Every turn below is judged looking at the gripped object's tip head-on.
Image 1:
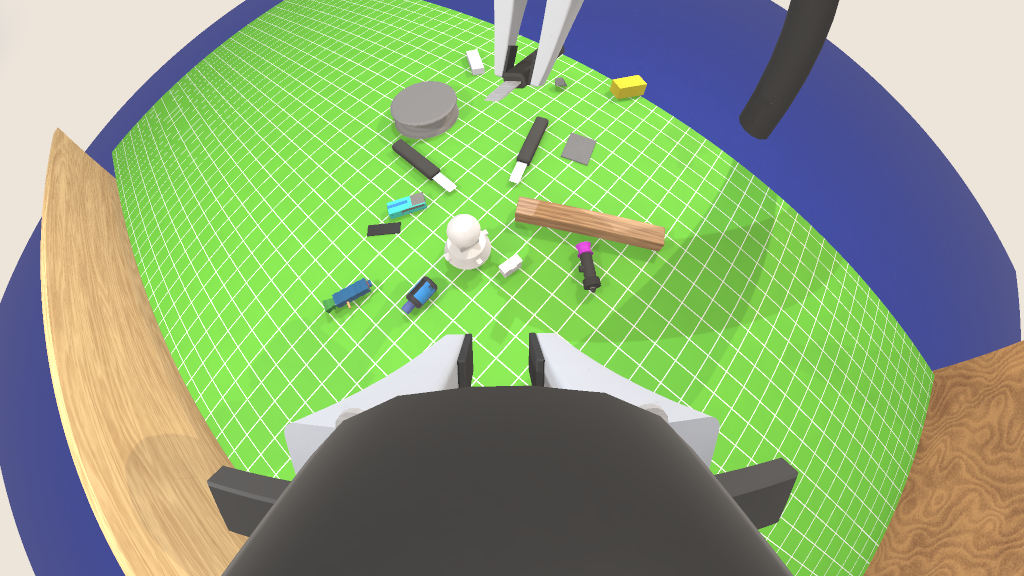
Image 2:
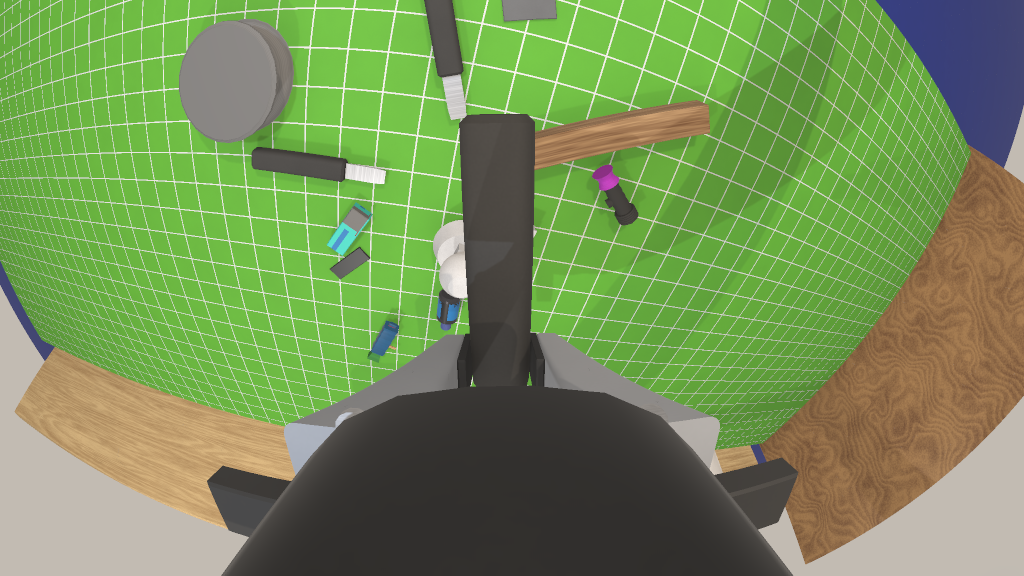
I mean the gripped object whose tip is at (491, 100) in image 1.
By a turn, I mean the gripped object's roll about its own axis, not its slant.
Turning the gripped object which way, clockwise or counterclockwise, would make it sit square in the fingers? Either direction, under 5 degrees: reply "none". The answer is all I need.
clockwise
